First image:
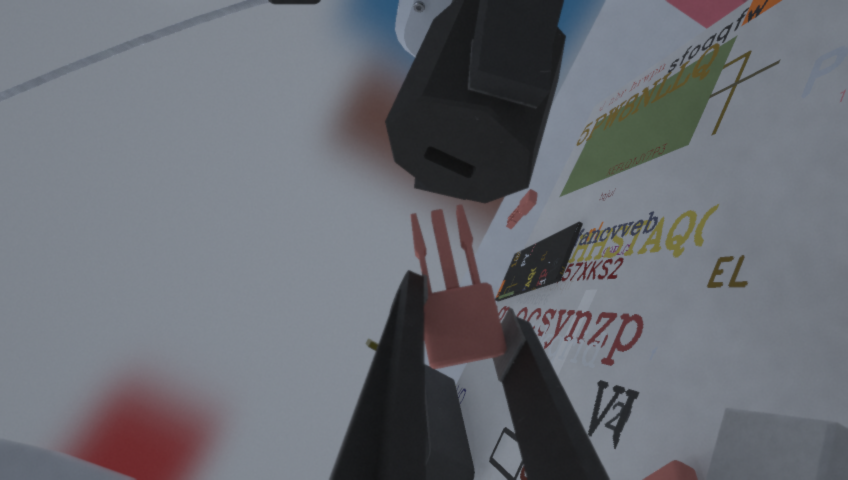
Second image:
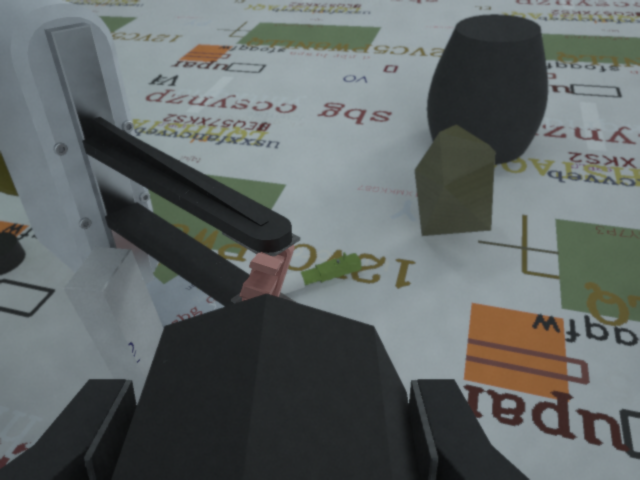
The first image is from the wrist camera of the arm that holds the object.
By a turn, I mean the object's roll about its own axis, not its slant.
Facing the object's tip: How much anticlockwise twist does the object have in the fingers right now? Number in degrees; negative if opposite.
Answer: -18
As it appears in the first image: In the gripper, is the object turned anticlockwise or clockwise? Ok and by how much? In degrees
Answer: 18° anticlockwise
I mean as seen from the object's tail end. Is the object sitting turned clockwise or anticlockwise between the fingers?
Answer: Anticlockwise
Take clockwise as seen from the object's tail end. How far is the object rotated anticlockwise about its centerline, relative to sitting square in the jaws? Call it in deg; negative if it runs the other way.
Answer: 18
